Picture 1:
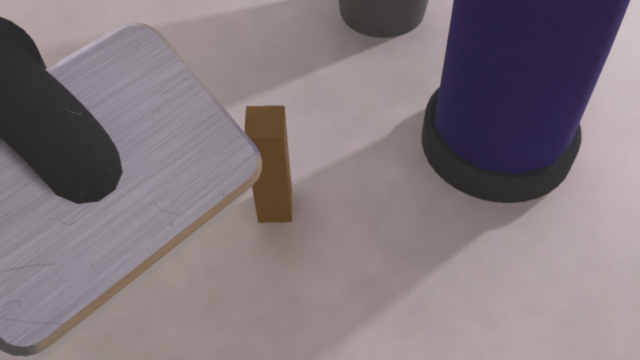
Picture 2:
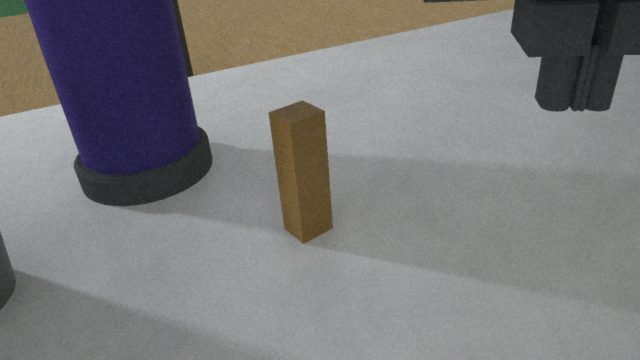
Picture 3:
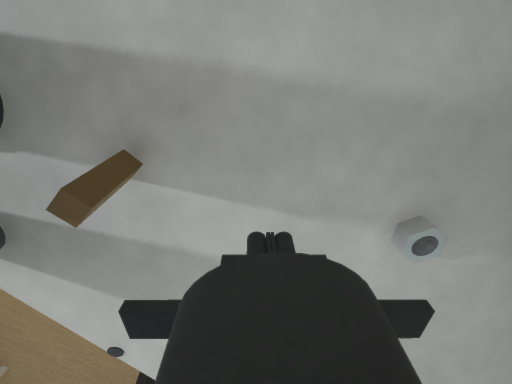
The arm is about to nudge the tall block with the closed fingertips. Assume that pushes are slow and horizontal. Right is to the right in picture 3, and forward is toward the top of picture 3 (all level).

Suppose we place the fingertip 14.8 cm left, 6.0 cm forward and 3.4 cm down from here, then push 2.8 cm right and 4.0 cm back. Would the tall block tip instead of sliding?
Yes.
